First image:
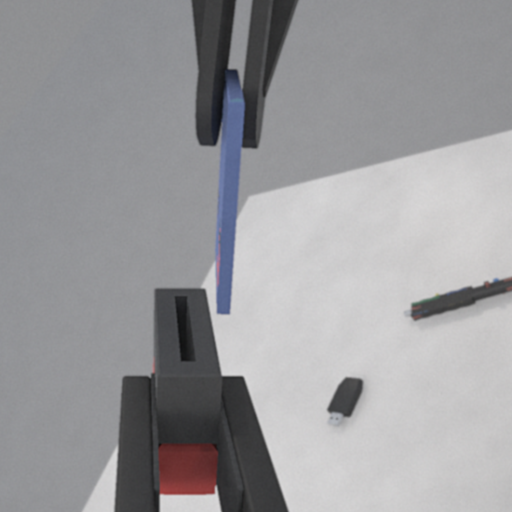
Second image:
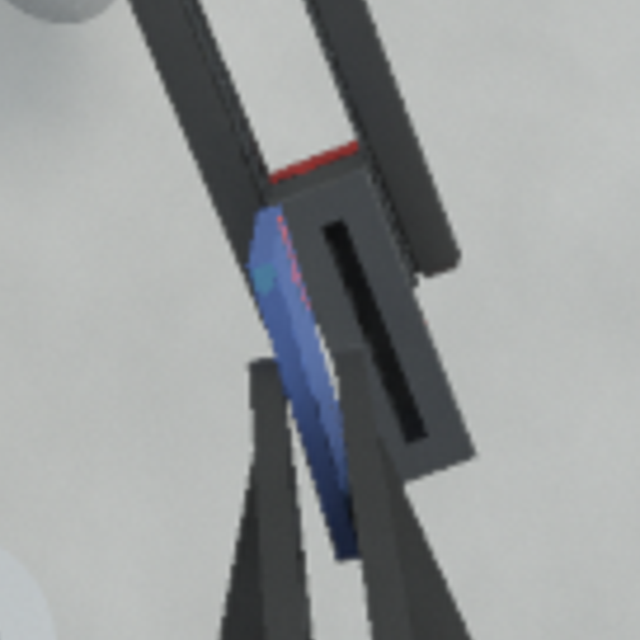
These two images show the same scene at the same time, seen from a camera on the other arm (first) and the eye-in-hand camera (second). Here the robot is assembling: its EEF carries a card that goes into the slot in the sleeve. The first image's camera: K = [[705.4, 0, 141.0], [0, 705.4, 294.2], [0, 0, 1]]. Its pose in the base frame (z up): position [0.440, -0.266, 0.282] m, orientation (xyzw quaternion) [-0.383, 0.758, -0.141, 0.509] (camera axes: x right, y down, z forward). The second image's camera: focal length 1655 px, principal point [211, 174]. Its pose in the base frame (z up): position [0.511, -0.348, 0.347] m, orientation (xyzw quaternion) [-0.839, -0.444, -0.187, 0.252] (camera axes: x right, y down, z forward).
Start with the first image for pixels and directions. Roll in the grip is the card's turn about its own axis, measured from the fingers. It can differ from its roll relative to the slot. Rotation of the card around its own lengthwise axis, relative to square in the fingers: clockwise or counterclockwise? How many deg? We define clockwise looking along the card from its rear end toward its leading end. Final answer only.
counterclockwise, 9°
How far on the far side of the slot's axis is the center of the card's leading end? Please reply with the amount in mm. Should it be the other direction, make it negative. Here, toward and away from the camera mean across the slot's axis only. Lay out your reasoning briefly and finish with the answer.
The first image: leading end at [222, 279], slot at [184, 326]
The second image: leading end at [304, 328], slot at [374, 332]
Let g be the gap along the axis, d the offset away from the first image's camera, and s the offset to the right in the first image
s ≈ 6.2 mm
In the first image it looks 7.9 mm out along the axis: 0.88 g + 0.48 d - 0.01 s = 7.9
In the second image it looks -1.9 mm out along the axis: 0.23 g + 0.97 d + 0.04 s = -1.9
Solving: g = 11.8 mm, d = -5.0 mm
Answer: -5.0
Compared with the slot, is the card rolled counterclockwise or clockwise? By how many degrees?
clockwise, 5°
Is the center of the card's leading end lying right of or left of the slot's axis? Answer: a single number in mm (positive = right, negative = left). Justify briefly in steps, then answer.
Leading end at [222, 279], slot at [184, 326]
Gap along the axis ≈ 11.9 mm
Pushed straight in, it lands at [218, 341]
Its miss has a component of 34.8 px right
Scale that way ≈ 5.64 px/mm
Offset = 34.8 / 5.64 = 6.2 mm
Answer: 6.2
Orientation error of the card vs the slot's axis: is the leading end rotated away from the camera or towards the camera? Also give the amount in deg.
away, 1°
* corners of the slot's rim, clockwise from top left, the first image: [174, 296], [187, 296], [196, 361], [180, 361]
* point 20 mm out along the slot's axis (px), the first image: [187, 222]
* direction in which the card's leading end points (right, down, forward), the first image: [0.00, 0.88, 0.47]
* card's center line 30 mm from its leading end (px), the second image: [305, 407]
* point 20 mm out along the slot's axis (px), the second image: [387, 383]
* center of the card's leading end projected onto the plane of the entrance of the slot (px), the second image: [303, 301]
